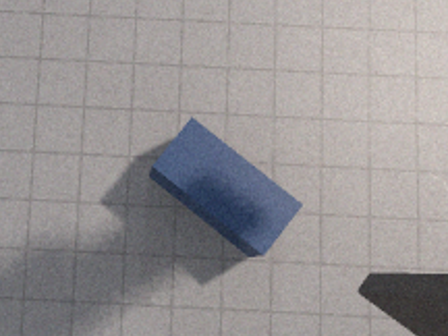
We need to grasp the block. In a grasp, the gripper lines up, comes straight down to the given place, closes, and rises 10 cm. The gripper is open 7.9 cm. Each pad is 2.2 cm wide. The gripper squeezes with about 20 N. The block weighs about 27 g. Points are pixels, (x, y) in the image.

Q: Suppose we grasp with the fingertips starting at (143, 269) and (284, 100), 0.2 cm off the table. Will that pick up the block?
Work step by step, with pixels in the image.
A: Way in: clear.
The fingers overlap it by 3.0 cm from their tips.
Width at the pads: 2.0 cm
Once gripped, the pads press on it head-on.
Weight: about 27 g
Center of mass: (221, 189), 0.2 cm horizontally from the middle of where it's gripped
The pads can hold that.
Answer: Yes
